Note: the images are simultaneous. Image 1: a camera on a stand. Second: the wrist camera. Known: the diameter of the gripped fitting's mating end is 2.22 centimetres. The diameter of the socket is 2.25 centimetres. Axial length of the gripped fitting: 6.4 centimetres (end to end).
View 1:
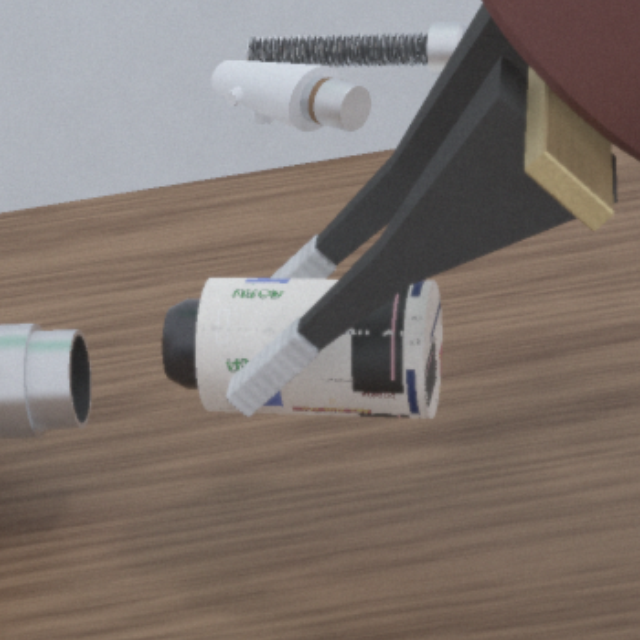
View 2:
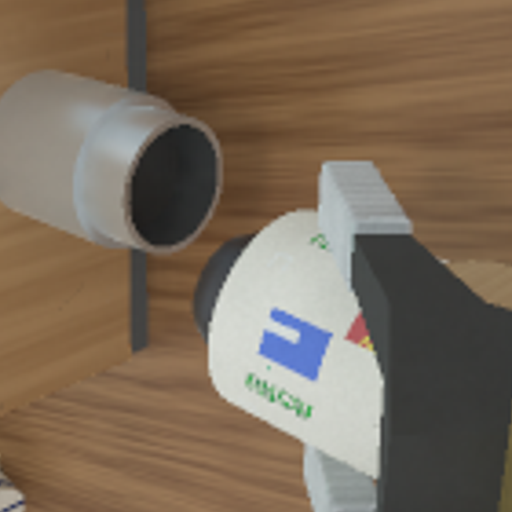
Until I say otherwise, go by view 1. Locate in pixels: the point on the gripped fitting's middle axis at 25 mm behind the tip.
(271, 345)
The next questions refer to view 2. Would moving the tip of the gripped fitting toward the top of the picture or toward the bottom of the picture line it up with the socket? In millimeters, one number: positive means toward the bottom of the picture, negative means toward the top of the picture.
-12.8
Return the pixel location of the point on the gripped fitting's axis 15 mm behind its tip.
(303, 320)
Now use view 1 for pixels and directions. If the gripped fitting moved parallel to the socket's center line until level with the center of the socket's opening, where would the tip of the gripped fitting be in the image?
(67, 347)
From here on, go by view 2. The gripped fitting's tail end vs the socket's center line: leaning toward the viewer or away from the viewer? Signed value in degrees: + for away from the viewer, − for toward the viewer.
3.7
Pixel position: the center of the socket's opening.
(174, 187)
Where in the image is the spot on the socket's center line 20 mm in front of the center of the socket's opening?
(258, 214)
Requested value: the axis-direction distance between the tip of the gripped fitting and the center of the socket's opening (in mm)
26.1
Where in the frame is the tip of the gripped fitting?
(229, 287)
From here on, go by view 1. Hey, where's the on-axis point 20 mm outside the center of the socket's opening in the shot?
(158, 376)
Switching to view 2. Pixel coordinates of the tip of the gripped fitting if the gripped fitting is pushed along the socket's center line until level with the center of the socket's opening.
(121, 244)
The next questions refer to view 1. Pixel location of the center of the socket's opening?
(80, 379)
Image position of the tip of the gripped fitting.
(170, 343)
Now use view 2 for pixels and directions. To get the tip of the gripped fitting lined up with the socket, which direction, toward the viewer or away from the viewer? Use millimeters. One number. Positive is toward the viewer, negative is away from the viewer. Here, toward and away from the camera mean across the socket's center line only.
-8.1
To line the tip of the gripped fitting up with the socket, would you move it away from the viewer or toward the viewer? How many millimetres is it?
8.1 mm away
